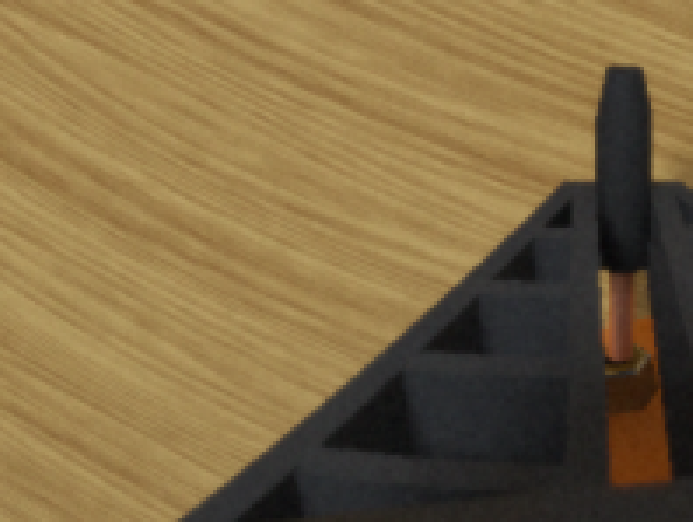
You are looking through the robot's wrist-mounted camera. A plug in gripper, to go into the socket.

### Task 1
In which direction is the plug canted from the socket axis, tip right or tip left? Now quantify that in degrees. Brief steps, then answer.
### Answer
Tip at (620, 357)
30 mm back along its center line: (623, 190)
If it were straight, that would be at (588, 194)
The difference has a component of 35.6 px right
At about 6.95 px/mm, that's 35.6 / 6.95 = 5.1 mm
Its rear end leans asin(5.1 / 30) = 10° that way, so its tip points left
So: Left, 10°
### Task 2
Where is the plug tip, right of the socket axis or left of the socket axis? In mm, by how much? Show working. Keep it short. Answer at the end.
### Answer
Tip at (620, 357), socket at (618, 358)
Gap along the axis ≈ 0.4 mm
Pushed straight in, it lands at (620, 359)
Its miss has a component of 2.6 px right
Scale that way ≈ 6.42 px/mm
Offset = 2.6 / 6.42 = 0.4 mm
So: Right, 0.4 mm
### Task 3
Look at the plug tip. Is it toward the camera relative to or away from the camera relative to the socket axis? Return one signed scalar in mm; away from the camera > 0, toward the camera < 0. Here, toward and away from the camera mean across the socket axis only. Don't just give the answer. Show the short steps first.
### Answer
Tip at (620, 357), socket at (618, 358)
Gap along the axis ≈ 0.4 mm
Pushed straight in, it lands at (620, 359)
Its miss has a component of 1.2 px toward the camera
Scale that way ≈ 3.52 px/mm
Offset = 1.2 / 3.52 = 0.3 mm
So: -0.3
